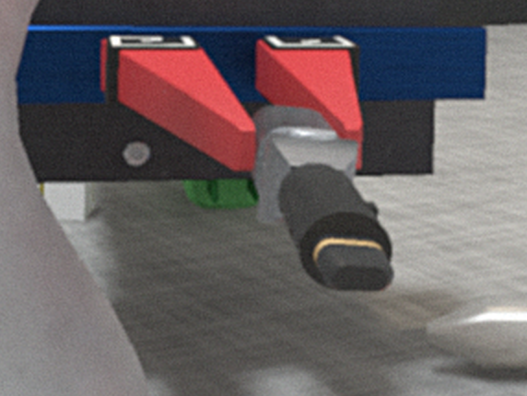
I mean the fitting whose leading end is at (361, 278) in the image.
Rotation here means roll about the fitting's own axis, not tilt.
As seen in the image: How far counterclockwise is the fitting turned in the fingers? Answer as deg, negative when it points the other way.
-5.6

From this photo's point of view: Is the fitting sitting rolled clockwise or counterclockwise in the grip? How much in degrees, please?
clockwise, 5.6°

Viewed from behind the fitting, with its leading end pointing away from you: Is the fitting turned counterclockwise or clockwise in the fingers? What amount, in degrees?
counterclockwise, 5.6°
